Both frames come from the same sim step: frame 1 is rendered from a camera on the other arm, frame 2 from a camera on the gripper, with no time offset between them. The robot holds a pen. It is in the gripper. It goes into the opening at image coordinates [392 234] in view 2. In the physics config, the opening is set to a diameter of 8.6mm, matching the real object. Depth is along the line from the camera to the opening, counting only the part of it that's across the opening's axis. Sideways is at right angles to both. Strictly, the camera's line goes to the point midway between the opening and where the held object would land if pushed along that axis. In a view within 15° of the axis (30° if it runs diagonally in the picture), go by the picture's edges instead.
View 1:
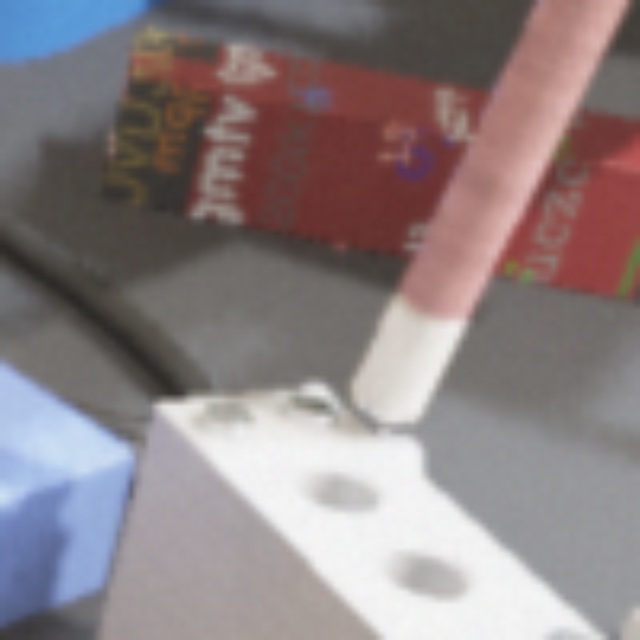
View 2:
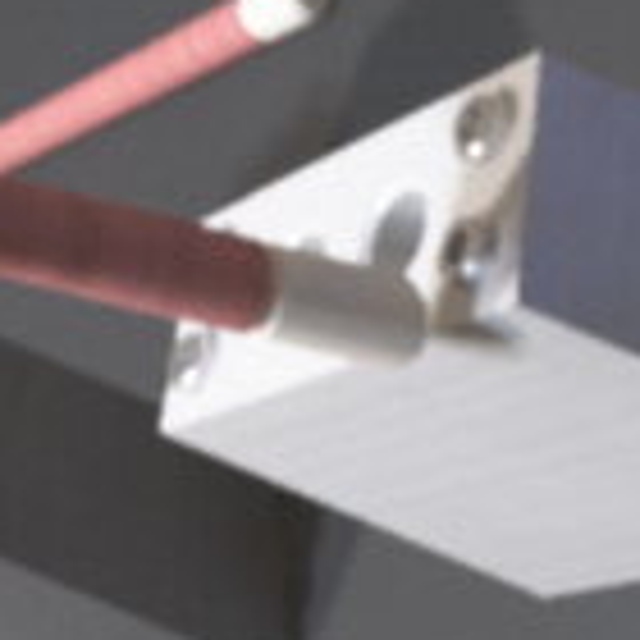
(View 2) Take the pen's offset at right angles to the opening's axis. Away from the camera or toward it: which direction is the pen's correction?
Away from the camera.

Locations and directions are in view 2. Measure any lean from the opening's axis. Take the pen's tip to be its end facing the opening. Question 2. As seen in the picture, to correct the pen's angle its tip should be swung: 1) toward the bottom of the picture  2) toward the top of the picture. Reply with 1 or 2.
1

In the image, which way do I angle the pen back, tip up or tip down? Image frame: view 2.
Tip down

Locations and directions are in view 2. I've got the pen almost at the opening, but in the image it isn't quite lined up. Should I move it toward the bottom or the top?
top

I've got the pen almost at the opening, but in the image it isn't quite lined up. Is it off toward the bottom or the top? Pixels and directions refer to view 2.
bottom

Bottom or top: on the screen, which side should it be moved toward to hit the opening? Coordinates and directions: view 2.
top
